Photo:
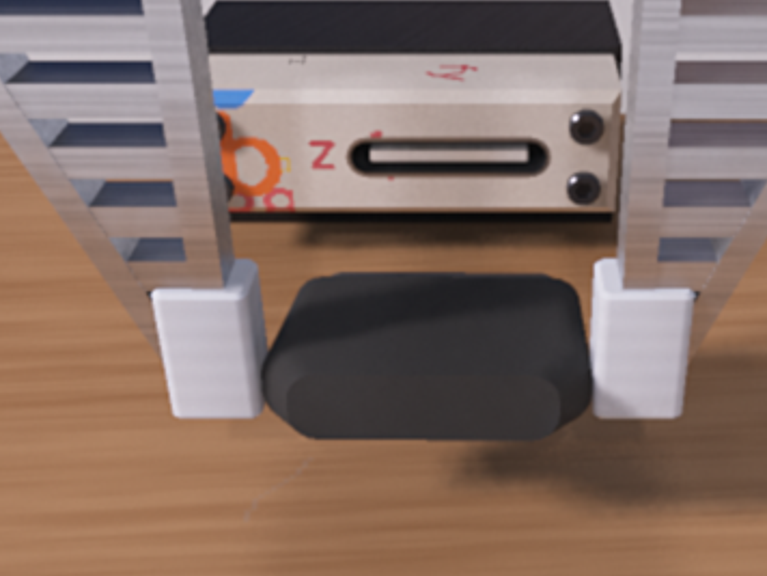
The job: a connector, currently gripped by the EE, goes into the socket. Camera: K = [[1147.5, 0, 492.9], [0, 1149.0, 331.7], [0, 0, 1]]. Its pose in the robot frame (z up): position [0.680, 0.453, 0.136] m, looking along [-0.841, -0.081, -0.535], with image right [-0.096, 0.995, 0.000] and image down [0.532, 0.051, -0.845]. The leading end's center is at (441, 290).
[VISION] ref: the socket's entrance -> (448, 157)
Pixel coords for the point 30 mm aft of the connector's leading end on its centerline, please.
(426, 385)
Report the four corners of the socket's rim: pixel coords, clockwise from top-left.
(351, 141), (545, 141), (544, 173), (353, 173)
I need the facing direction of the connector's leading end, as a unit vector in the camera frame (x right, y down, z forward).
[0.01, -0.37, 0.93]
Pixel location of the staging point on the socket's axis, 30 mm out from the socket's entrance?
(441, 246)
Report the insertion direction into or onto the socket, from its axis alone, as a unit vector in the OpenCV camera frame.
[0.00, -0.53, 0.85]
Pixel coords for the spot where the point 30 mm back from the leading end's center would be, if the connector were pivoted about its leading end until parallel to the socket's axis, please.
(430, 427)
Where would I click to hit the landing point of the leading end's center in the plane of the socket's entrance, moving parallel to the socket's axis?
(450, 172)
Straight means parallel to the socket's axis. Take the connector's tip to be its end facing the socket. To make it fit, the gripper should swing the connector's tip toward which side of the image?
Left
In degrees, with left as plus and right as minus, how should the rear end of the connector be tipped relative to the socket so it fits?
-2°
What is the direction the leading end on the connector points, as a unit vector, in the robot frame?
[-0.98, -0.08, -0.18]
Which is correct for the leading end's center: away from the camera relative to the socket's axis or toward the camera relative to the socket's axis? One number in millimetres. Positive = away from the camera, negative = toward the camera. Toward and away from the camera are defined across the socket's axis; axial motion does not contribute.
2.6
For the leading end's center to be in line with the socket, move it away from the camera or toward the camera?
Toward
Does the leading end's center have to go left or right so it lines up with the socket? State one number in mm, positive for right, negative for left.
-0.5
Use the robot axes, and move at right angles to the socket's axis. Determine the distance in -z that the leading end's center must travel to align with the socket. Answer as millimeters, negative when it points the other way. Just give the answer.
-2.6
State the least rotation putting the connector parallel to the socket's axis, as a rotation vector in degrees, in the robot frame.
[-1, 10, 1]
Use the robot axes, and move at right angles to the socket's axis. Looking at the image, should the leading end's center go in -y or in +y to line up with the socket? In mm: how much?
-y, 0.2 mm
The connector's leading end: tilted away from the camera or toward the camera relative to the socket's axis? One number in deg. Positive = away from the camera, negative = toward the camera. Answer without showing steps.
10
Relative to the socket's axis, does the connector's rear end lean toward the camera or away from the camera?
Toward
